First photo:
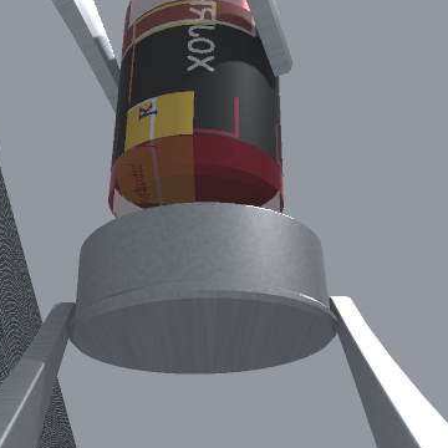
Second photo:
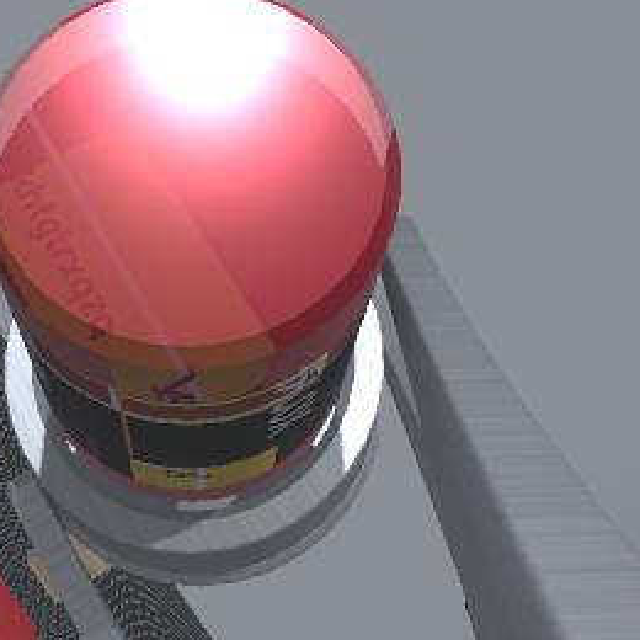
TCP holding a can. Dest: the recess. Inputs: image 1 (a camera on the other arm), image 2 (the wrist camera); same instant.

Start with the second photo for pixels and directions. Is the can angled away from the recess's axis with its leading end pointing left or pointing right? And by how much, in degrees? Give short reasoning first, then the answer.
Leading end at (191, 347)
50 mm back along its center line: (189, 225)
If it were straight, that would be at (167, 220)
The difference has a component of 20.2 px right
At about 7.64 px/mm, that's 20.2 / 7.64 = 2.6 mm
Its tail end leans asin(2.6 / 50) = 3° that way, so its leading end points left
Answer: 3 degrees left

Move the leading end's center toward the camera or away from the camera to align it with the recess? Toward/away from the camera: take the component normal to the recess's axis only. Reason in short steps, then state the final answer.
The second photo: leading end at (191, 347), recess at (192, 351)
The first photo: leading end at (195, 214), recess at (201, 260)
Let g be the gap along the axis, d the offset away from the second photo's camera, and s the offset to the right in the second photo
s ≈ 0.0 mm
In the second photo it looks 0.7 mm out along the axis: 0.33 g + 0.95 d = 0.7
In the first photo it looks 13.2 mm out along the axis: 0.91 g - 0.38 d + 0.14 s = 13.2
Solving: g = 12.9 mm, d = -3.8 mm
Answer: Away

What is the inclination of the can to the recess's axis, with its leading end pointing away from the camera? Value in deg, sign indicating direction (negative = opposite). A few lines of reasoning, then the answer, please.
Leading end at (191, 347)
50 mm back along its center line: (189, 225)
If it were straight, that would be at (167, 220)
The difference has a component of 8.7 px toward the camera
At about 6.96 px/mm, that's 8.7 / 6.96 = 1.2 mm
Its tail end leans asin(1.2 / 50) = 1° that way, so its leading end points away from the camera
Answer: 1

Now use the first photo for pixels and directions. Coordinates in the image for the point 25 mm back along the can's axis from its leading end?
(197, 140)

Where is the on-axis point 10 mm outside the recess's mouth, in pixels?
(200, 229)

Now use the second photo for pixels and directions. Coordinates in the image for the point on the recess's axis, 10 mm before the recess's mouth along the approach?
(189, 332)

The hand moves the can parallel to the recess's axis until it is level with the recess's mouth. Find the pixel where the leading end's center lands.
(196, 371)

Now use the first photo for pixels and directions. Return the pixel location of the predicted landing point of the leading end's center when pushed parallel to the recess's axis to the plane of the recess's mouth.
(196, 255)
